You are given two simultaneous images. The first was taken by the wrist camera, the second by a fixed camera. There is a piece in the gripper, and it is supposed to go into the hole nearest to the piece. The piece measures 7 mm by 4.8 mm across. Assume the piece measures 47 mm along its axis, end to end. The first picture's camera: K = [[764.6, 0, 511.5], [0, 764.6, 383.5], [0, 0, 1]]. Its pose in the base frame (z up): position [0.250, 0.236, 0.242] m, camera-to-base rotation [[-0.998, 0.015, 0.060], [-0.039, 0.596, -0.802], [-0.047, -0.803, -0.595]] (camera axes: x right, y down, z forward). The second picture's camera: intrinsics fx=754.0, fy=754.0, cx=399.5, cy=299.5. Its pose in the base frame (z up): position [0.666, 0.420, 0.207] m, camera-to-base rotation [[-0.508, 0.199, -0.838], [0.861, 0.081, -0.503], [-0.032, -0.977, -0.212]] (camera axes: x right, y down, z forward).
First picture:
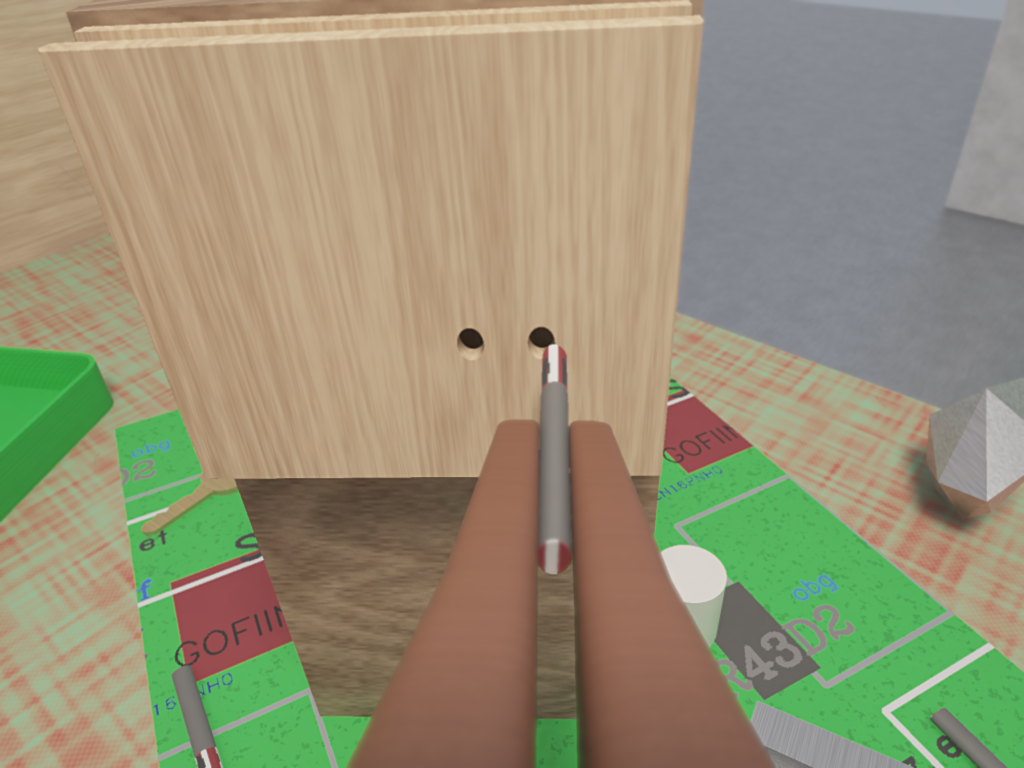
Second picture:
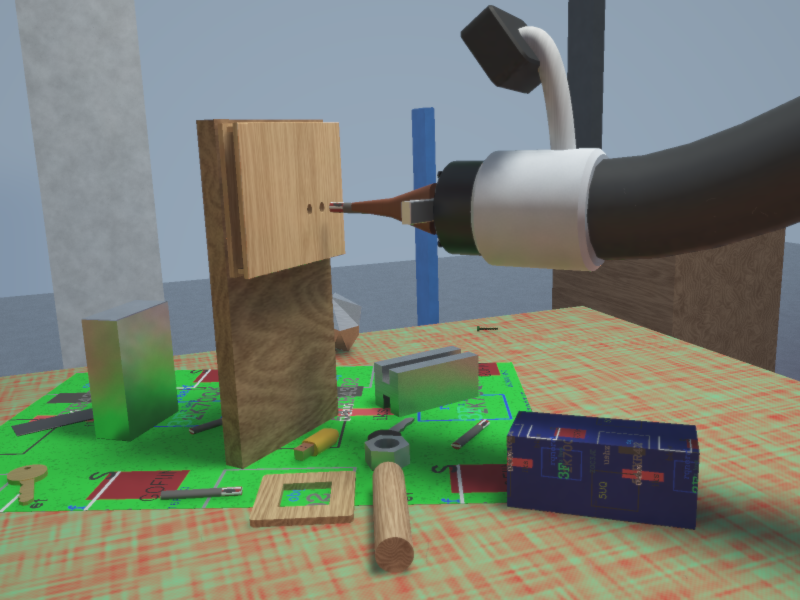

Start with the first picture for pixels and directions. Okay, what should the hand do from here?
Turn the piece 2° counterclockwise, as seen from its back end. Shift the piece 2 mm left. Then guide it straight in.
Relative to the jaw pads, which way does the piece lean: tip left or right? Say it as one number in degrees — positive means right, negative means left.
1
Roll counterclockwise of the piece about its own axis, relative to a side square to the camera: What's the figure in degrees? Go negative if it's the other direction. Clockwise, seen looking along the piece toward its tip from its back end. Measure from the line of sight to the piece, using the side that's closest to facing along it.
-2
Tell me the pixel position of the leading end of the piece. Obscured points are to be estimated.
[554, 360]
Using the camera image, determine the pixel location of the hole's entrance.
[541, 342]
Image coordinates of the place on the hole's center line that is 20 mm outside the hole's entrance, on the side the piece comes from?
[540, 407]
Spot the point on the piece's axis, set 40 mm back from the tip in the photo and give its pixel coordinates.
[554, 519]
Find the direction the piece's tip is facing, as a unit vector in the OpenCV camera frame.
[0.05, -0.60, 0.80]
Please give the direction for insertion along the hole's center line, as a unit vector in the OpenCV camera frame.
[0.04, -0.60, 0.80]
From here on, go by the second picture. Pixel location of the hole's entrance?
[322, 207]
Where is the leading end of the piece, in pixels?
[331, 207]
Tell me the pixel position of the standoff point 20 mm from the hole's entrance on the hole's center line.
[346, 208]
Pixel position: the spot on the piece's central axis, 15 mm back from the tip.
[349, 208]
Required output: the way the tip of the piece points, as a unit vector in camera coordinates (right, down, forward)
[-0.86, -0.09, 0.51]
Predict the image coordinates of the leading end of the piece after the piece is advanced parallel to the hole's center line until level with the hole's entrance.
[324, 207]
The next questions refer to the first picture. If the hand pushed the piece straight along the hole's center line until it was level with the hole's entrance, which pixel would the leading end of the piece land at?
[554, 342]
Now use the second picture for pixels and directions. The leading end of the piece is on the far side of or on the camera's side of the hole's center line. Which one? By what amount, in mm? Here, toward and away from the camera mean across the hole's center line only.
far side, 2 mm
